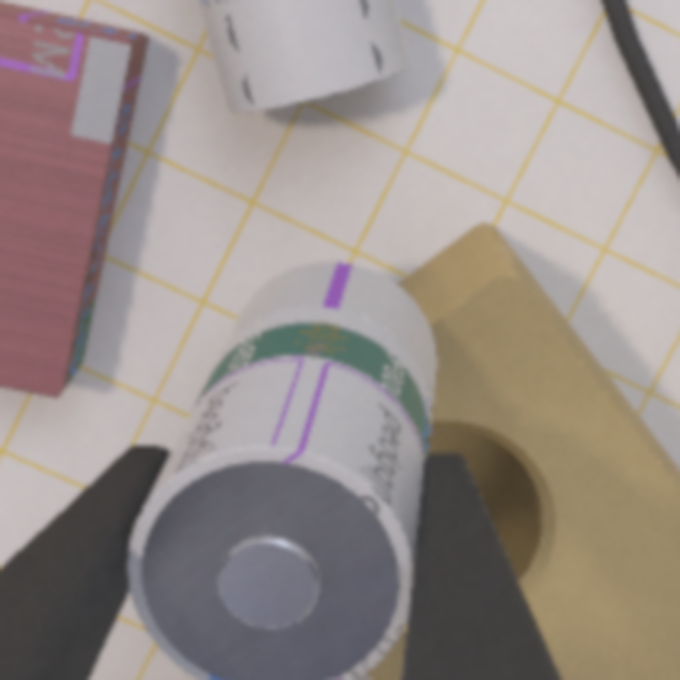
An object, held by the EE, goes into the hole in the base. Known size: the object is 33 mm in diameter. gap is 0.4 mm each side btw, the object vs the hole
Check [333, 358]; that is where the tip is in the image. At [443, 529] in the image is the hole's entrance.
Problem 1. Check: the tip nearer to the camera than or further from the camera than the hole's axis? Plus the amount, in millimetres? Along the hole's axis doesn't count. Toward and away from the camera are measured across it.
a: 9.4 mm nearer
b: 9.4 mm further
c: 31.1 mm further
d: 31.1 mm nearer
d
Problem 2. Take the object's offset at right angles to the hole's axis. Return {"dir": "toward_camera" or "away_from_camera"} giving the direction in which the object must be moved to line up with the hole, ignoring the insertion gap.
{"dir": "away_from_camera"}
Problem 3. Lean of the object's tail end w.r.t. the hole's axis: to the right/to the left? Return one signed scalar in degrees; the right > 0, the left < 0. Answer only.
-6
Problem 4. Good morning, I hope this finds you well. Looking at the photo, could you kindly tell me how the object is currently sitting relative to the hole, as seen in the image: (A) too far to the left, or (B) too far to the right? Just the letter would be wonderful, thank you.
A
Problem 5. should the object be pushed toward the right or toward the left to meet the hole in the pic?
toward the right
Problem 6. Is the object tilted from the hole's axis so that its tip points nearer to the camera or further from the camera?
Nearer
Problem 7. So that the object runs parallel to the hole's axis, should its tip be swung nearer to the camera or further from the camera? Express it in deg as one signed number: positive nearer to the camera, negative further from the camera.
-6
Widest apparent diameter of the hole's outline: 203 px
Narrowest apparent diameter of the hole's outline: 190 px
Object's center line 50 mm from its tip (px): [285, 527]
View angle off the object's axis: 25°
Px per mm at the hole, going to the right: 6.0
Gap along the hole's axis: 2.3 mm
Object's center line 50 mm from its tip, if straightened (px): [323, 485]
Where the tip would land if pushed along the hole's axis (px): [333, 354]
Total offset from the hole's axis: 35.2 mm
